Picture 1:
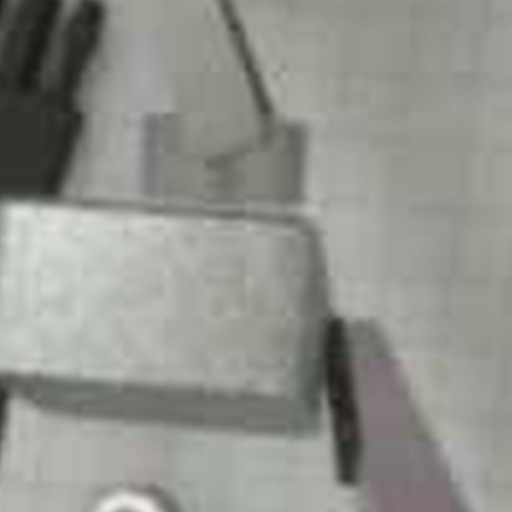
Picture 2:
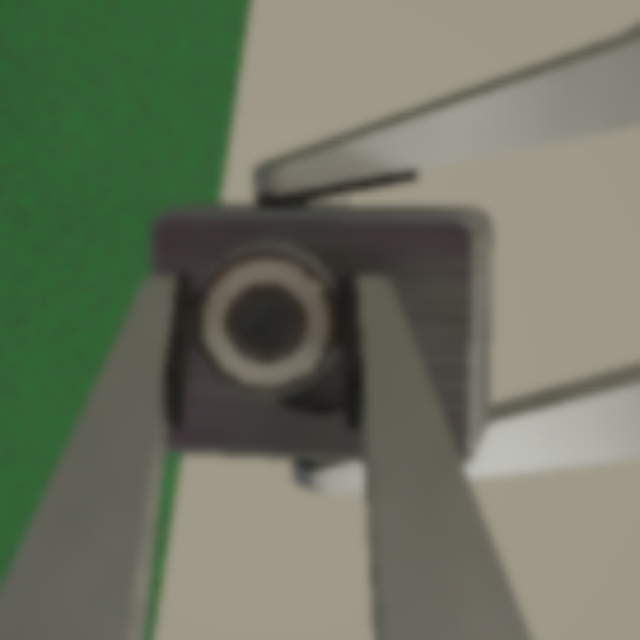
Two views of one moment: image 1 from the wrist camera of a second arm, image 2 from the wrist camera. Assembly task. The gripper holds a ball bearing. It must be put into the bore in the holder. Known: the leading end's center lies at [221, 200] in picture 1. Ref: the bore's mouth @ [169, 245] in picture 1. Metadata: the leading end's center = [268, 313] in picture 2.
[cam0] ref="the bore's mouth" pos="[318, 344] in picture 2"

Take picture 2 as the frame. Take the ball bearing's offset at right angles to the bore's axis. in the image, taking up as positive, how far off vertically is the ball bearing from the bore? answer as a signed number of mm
+4.2 mm

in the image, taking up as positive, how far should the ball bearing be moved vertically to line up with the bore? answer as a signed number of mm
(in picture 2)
-4.2 mm

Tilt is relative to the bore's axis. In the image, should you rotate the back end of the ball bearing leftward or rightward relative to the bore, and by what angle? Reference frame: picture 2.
Leftward, 11.4°

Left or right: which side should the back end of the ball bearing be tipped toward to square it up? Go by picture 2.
Left
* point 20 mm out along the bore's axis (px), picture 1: [189, 50]
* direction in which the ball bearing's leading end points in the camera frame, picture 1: [-0.06, 0.99, 0.08]
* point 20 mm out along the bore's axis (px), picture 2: [281, 369]
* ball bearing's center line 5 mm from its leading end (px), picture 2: [267, 319]
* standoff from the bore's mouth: 6.0 mm
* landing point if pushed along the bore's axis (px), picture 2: [279, 308]
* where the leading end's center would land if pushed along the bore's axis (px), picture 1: [216, 258]

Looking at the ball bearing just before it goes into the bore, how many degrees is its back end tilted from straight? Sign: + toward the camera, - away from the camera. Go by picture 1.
+11.3°
